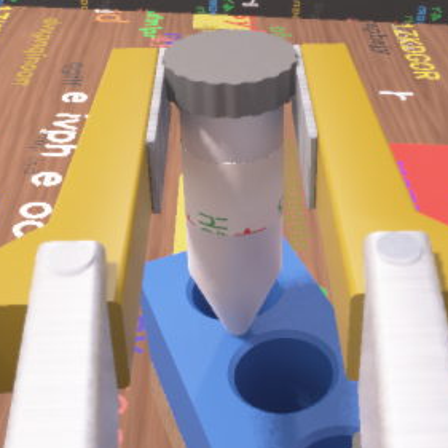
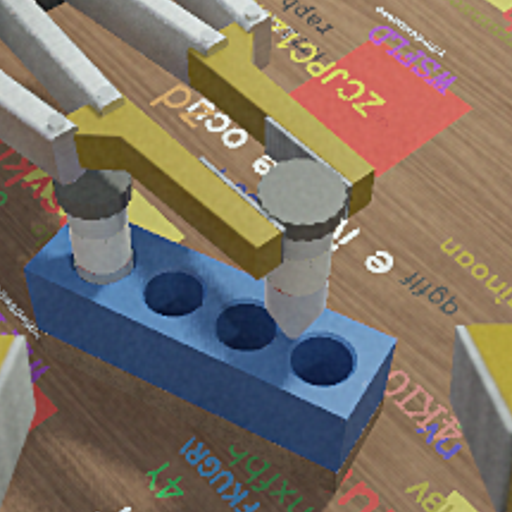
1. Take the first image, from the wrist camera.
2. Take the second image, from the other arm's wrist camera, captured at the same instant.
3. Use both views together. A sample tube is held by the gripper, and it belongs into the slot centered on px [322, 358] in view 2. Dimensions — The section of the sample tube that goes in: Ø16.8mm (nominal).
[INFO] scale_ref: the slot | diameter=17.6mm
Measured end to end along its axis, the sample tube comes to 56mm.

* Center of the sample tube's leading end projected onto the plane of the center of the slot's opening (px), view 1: (237, 328)
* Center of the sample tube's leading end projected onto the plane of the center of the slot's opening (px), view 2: (293, 333)
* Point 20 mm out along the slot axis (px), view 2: (328, 310)
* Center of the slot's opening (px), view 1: (235, 286)
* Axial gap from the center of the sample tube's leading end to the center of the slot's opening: 0.3 mm
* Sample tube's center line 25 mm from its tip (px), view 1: (234, 217)
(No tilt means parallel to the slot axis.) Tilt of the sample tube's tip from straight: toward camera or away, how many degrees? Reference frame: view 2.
Away, 4°
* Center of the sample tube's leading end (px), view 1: (237, 327)
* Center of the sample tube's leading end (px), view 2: (293, 332)
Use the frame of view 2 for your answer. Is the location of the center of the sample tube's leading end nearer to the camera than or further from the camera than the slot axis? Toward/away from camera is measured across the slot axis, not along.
Further
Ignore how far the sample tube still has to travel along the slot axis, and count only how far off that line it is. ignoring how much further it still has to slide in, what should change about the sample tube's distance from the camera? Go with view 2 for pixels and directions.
make it closer
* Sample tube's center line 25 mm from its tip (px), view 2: (296, 275)
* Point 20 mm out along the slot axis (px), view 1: (226, 205)
